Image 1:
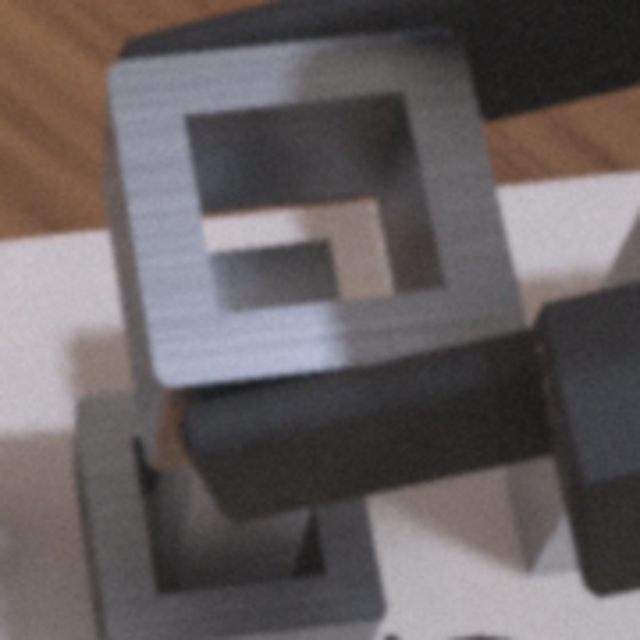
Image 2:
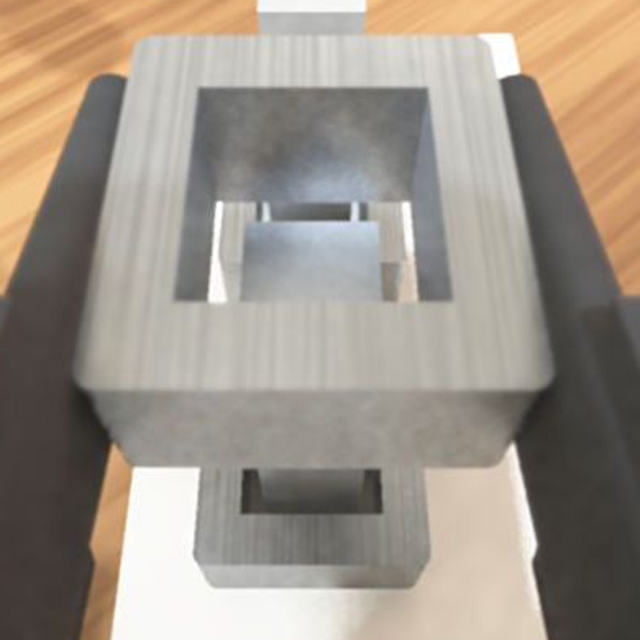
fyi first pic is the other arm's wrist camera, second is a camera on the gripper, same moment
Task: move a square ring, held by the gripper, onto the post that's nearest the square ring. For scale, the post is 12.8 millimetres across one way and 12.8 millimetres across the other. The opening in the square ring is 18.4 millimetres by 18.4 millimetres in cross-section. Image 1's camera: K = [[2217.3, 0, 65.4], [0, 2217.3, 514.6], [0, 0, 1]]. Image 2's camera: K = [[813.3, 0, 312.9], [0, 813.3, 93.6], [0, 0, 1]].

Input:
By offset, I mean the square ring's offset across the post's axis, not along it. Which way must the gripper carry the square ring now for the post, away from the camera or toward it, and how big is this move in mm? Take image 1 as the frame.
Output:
Toward the camera, 0.8 mm.
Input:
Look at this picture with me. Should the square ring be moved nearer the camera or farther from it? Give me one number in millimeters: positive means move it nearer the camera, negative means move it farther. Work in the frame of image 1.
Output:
+0.8 mm
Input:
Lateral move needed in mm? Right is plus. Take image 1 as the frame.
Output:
-1.4 mm
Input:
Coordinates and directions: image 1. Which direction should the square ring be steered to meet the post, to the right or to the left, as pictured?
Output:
It should be steered to the left.
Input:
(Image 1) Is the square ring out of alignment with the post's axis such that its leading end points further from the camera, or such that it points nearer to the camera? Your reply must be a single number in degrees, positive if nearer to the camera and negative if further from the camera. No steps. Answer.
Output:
0
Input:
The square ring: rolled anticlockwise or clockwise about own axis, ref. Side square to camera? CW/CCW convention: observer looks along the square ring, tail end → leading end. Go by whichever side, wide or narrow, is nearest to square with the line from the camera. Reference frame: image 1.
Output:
anticlockwise
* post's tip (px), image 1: (270, 310)
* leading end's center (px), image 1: (290, 298)
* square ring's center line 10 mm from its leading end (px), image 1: (303, 243)
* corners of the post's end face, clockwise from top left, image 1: (188, 254), (329, 238), (355, 367), (210, 384)
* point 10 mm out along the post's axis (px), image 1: (282, 256)
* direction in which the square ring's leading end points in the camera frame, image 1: [-0.01, 0.37, 0.93]
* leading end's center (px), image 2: (313, 290)
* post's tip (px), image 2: (311, 282)
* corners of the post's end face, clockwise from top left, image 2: (244, 221), (377, 221), (385, 350), (236, 350)
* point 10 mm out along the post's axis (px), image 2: (310, 226)
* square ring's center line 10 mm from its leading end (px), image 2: (313, 233)
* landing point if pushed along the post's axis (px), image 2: (313, 298)
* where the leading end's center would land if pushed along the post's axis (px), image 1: (288, 306)
